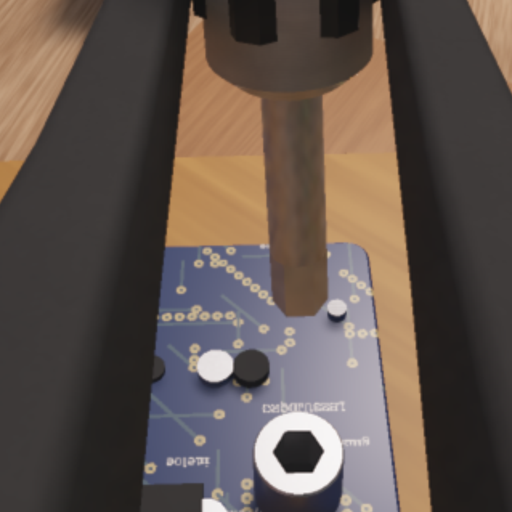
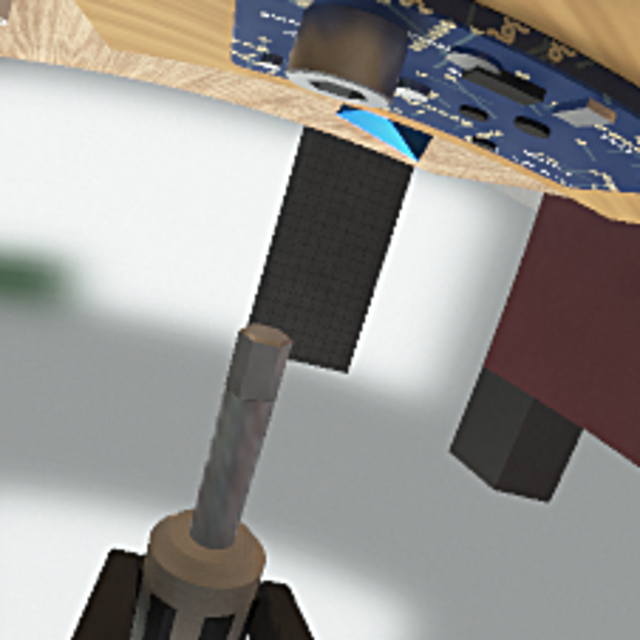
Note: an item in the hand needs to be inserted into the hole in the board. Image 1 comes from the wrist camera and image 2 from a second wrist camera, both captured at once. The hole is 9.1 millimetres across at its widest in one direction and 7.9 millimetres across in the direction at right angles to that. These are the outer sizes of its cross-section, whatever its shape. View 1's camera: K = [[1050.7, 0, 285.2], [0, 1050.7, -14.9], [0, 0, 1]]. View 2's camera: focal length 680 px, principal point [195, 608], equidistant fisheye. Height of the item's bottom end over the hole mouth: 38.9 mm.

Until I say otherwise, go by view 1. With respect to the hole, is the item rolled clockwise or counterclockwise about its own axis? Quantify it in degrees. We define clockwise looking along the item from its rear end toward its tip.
clockwise, 2°
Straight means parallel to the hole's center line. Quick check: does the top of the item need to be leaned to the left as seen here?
No.
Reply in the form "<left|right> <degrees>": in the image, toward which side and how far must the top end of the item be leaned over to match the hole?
right 2
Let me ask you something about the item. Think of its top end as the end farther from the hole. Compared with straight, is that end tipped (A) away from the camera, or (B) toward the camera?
A
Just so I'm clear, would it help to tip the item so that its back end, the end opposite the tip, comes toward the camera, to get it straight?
Yes
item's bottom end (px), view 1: [300, 301]
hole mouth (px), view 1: [298, 451]
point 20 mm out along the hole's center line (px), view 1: [299, 379]
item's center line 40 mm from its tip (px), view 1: [290, 66]
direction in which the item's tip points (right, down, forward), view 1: [0.04, 0.91, 0.42]
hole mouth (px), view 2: [337, 90]
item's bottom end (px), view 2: [266, 332]
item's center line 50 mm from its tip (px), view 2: [200, 577]
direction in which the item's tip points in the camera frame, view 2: [0.20, -0.70, -0.68]
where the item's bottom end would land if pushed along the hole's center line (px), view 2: [338, 90]
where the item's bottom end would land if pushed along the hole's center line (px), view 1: [298, 452]
